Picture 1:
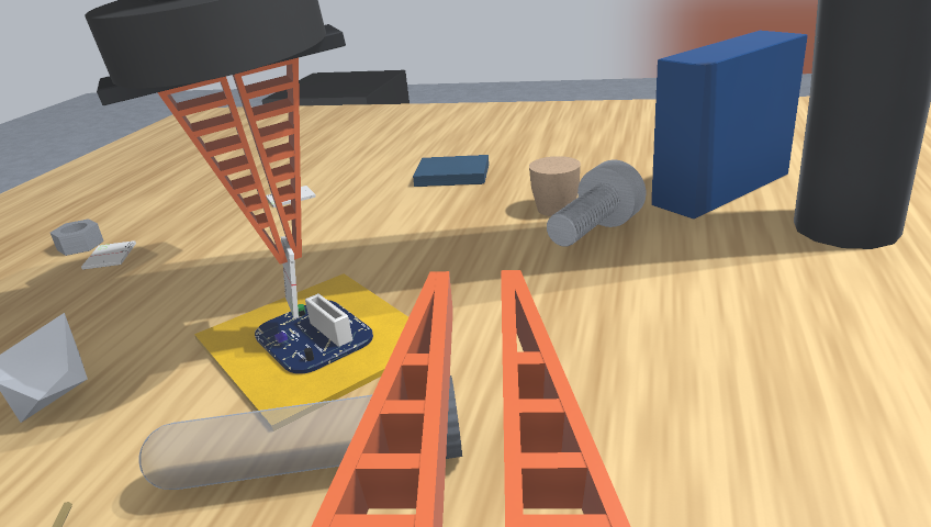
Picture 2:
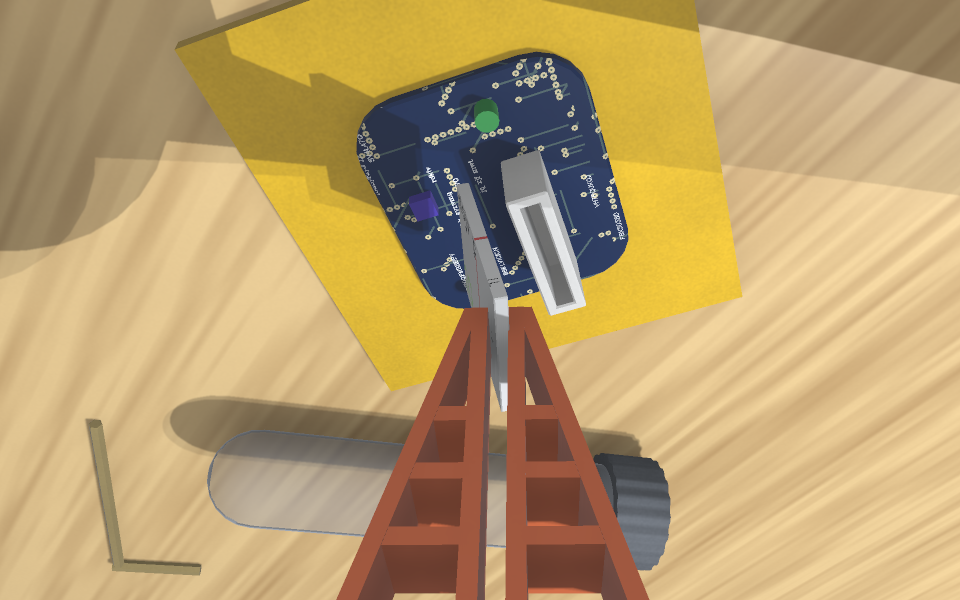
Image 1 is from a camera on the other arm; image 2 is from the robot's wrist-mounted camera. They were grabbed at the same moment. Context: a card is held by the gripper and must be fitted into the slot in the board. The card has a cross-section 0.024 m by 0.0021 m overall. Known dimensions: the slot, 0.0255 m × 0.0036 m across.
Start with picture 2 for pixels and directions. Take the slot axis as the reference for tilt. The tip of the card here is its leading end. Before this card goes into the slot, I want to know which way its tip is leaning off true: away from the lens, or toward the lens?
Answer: Away from the lens
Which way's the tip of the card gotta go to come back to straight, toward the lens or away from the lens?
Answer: Toward
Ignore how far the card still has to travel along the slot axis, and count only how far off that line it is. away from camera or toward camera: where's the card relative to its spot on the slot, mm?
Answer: toward camera, 7.6 mm
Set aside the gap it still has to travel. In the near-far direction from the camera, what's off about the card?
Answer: It's too near the camera.
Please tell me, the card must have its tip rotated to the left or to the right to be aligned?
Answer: To the right.
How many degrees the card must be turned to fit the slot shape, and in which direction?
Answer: 15° counterclockwise
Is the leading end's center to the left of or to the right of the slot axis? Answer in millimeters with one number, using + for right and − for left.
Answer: -14.5
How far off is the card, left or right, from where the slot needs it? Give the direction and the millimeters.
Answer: 14.5 mm left
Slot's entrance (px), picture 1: (325, 306)
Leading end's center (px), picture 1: (291, 307)
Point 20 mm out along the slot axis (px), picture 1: (318, 269)
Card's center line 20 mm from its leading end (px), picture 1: (288, 268)
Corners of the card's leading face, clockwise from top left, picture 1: (285, 297), (289, 297), (298, 318), (293, 318)
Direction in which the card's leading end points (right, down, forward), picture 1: [-0.03, 0.93, 0.38]
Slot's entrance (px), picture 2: (548, 258)
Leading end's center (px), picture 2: (467, 239)
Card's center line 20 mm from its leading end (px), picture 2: (489, 308)
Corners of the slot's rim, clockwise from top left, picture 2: (519, 210), (539, 204), (574, 302), (556, 307)
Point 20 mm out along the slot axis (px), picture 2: (561, 333)
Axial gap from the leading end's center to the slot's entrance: 0.8 mm
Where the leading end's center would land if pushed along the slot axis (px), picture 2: (467, 236)
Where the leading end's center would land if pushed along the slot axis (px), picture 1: (292, 309)
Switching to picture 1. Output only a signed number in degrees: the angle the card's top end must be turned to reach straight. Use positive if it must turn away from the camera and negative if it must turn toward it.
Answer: -3
